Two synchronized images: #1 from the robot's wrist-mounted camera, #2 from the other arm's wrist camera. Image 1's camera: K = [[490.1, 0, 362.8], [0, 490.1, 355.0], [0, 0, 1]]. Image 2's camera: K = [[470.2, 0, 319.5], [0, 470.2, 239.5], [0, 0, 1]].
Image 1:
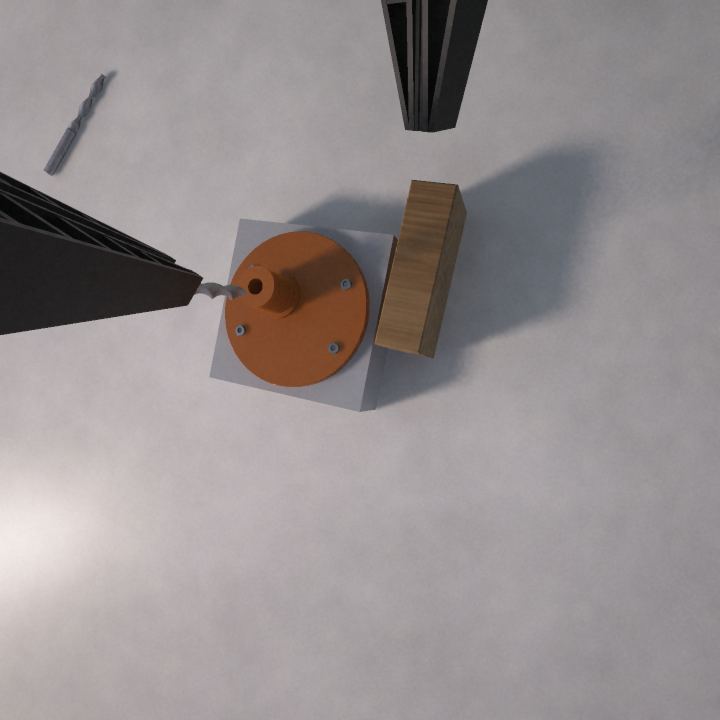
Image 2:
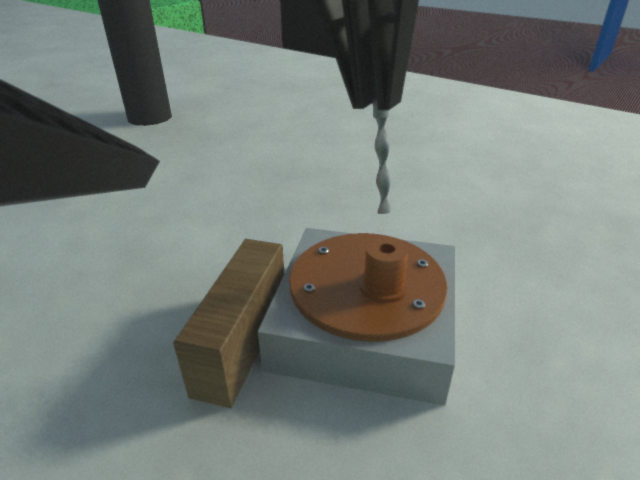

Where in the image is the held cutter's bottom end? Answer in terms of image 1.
[240, 293]

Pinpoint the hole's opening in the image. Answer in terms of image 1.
[255, 286]

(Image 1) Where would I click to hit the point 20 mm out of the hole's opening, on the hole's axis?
[227, 275]

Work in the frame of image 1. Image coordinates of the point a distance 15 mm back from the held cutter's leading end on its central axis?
[220, 291]

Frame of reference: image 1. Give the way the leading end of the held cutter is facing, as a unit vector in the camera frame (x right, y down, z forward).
[0.22, -0.08, 0.97]

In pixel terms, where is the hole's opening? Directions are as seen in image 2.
[387, 248]

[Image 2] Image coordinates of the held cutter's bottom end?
[384, 212]

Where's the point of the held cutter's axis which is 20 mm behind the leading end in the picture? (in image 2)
[382, 164]

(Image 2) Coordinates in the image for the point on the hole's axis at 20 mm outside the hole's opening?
[390, 206]

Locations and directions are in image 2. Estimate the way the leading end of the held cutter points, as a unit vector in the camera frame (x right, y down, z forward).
[0.09, 0.89, 0.45]

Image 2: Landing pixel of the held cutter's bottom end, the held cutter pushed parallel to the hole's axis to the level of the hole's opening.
[381, 240]

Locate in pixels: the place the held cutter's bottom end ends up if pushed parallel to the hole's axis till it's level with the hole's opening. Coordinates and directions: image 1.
[258, 299]

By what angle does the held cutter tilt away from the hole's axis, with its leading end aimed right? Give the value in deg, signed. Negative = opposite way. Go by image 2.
+6

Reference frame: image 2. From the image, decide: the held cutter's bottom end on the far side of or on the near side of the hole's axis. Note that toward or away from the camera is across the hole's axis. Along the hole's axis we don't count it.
Far side

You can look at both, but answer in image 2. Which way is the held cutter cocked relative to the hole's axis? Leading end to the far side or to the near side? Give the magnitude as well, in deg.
8 deg to the near side

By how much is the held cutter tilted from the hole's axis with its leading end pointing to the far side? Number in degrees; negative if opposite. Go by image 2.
-8

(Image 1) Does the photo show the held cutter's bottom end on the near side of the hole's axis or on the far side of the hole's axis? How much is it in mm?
3.5 mm to the near side

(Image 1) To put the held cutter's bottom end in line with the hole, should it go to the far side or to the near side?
Far side
